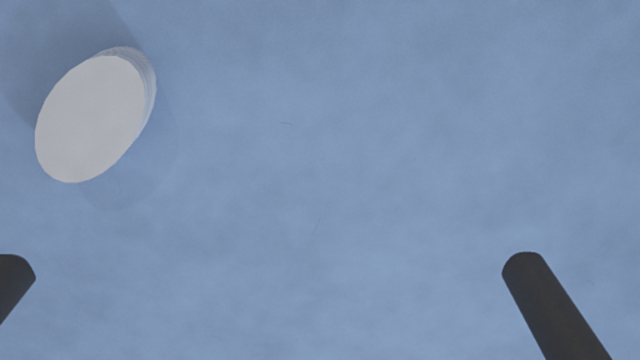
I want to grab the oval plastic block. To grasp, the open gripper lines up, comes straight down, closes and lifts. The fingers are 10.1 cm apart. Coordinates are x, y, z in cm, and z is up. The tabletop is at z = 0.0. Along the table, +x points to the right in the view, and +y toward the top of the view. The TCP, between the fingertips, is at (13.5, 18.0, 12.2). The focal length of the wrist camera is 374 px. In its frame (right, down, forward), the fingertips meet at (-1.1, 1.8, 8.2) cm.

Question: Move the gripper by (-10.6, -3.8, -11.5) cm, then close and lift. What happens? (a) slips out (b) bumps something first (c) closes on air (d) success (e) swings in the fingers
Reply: a

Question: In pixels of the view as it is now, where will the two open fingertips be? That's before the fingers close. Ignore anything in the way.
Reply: (0, 153) and (192, 152)

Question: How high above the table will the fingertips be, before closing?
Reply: 0.7 cm
